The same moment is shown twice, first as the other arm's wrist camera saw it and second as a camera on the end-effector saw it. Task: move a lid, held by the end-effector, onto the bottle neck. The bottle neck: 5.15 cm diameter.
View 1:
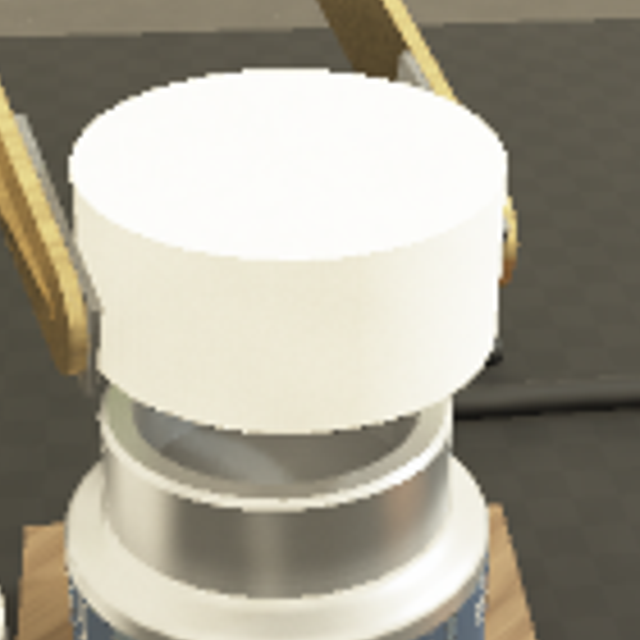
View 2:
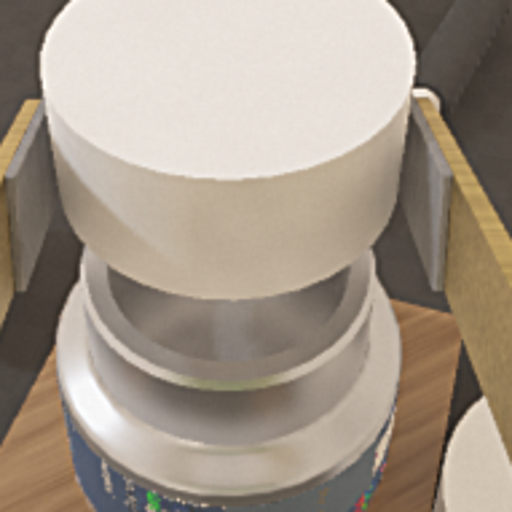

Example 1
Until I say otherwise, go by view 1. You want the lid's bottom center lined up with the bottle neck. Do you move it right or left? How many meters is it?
left, 0.002 m
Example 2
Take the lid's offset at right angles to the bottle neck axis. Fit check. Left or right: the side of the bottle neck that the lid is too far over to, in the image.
Right
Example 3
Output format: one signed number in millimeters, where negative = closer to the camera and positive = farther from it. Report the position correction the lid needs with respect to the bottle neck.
6
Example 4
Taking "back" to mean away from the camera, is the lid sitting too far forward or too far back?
too far forward
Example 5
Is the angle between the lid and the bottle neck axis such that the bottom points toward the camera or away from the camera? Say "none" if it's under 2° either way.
none
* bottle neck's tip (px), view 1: [276, 401]
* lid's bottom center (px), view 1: [289, 322]
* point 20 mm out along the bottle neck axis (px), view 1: [274, 280]
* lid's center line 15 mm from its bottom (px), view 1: [289, 225]
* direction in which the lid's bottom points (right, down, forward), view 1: [-0.01, 0.82, 0.58]
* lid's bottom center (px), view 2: [228, 166]
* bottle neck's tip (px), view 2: [227, 259]
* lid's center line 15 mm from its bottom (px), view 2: [227, 98]
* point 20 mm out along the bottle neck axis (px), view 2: [227, 176]
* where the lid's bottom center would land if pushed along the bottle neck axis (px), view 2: [228, 233]
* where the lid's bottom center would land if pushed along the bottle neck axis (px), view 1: [290, 422]
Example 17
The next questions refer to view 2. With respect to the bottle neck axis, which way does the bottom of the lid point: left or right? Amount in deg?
0°
